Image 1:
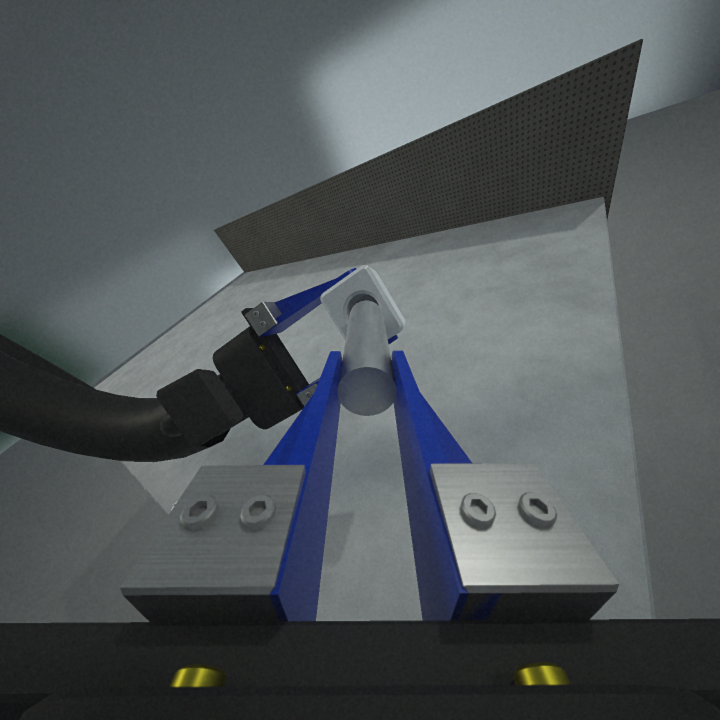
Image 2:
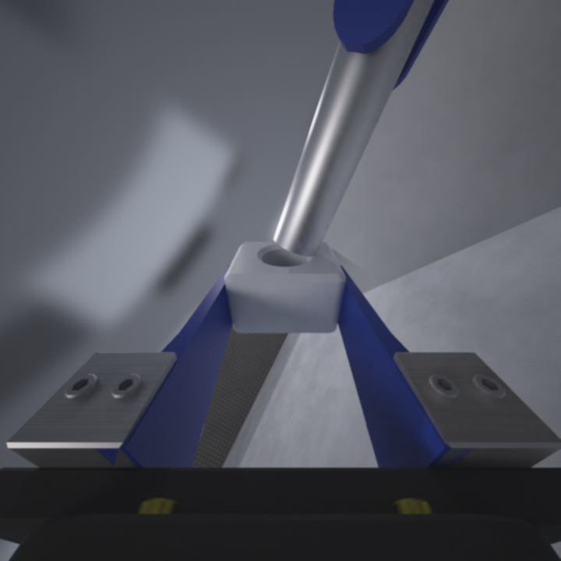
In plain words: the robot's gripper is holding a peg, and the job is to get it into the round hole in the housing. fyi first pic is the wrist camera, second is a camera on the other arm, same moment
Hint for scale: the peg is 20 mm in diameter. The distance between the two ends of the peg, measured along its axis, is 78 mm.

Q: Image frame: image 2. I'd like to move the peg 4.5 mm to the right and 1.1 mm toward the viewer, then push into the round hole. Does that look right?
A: No. That move goes the wrong way. Tilt the peg's rear end 19° to the left, pivoting on its tip. Shift the peg 4.5 mm to the left and 1.1 mm toward the viewer. Then guide it straight in.
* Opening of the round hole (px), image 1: (362,311)
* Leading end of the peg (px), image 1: (366,316)
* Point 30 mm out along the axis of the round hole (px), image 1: (349,313)
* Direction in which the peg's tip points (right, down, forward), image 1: [0.00, -0.47, 0.88]
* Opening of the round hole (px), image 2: (285,253)
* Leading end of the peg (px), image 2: (295,245)
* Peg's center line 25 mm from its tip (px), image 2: (319,186)
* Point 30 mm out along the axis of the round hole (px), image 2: (285,178)
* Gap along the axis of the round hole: 3.7 mm
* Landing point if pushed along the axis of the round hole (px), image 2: (295,252)
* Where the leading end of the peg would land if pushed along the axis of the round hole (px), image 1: (367,316)
